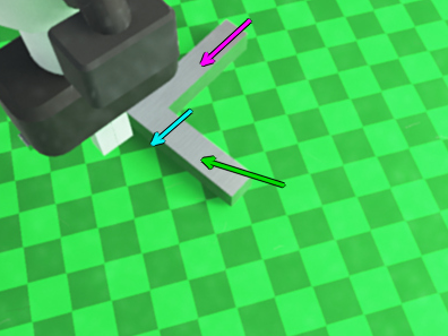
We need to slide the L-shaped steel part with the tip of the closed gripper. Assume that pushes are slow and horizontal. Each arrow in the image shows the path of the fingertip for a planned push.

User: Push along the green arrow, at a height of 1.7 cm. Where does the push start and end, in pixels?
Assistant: From [283, 185] to [203, 160]

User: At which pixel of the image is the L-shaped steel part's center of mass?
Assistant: [192, 109]

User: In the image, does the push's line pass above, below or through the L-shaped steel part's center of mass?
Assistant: Below it

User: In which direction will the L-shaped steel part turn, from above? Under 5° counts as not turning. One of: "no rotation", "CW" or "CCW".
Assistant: CW
